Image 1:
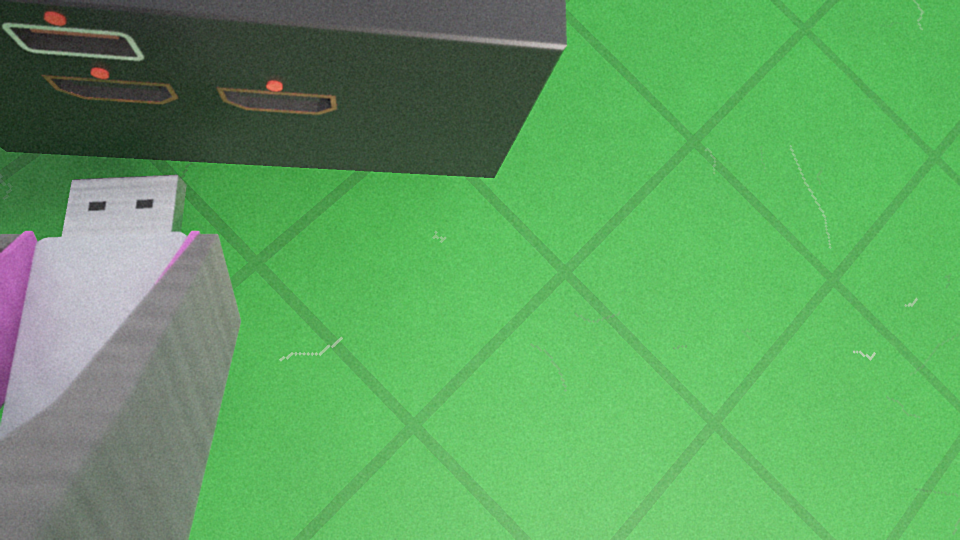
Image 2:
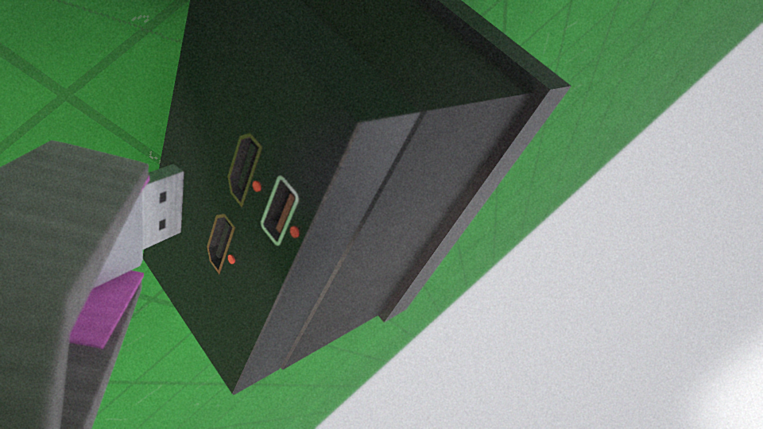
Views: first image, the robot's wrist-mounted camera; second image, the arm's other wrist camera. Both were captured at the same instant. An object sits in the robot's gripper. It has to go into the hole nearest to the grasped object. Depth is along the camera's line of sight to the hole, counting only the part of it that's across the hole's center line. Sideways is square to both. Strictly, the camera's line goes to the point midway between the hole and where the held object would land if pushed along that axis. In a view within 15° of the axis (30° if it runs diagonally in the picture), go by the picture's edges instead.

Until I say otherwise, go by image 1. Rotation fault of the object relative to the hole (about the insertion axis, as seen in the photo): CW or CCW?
CCW
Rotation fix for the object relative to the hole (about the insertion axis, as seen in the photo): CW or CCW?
CW
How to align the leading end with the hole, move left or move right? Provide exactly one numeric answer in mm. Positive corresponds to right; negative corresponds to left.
-3.4
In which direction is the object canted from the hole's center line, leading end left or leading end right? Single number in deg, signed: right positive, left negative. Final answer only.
2
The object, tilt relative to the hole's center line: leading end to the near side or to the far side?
far side
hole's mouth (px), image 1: (115, 90)
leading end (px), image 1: (133, 183)
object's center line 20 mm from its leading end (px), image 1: (112, 325)
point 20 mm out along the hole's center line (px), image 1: (99, 229)
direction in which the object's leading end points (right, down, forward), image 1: [-0.05, -0.94, 0.34]
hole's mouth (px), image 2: (242, 167)
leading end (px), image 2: (175, 196)
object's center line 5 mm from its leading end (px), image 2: (150, 206)
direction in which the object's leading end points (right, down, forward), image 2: [0.57, -0.36, 0.74]
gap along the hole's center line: 13.5 mm
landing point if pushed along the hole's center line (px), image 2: (238, 181)
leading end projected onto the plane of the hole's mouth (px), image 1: (143, 92)
